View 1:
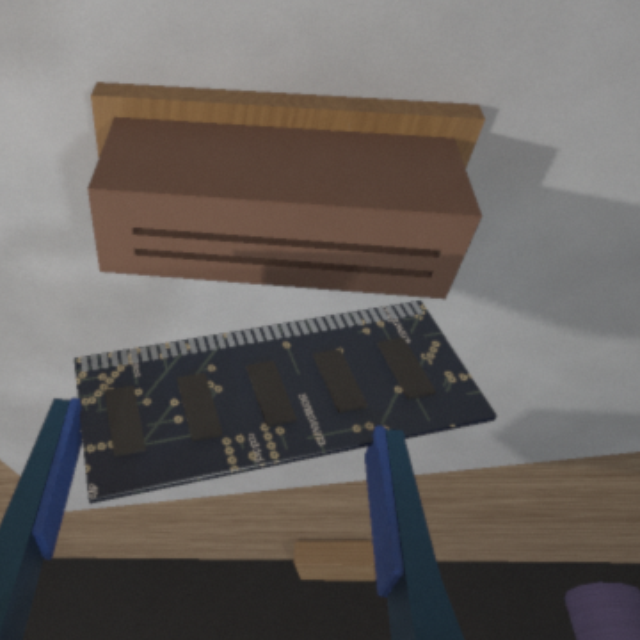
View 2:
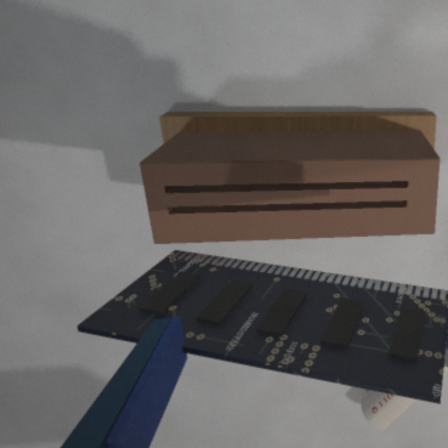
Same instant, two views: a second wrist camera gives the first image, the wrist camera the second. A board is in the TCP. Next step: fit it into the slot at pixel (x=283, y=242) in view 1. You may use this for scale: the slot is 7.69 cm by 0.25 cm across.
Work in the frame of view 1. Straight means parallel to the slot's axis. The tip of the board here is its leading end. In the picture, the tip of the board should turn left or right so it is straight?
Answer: right
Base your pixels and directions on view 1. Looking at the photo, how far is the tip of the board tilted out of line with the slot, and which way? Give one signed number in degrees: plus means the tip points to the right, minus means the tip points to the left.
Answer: -18°
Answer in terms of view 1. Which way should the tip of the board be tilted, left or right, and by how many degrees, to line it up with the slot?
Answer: Right, 18 degrees
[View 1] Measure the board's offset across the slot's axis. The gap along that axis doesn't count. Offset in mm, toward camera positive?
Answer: 4 mm
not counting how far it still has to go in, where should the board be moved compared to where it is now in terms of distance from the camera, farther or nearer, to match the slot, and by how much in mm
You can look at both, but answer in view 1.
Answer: farther, 4 mm
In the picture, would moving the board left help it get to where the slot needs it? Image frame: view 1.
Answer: No
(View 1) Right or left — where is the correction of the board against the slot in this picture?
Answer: Right
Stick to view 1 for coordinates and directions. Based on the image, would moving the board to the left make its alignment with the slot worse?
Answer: Yes
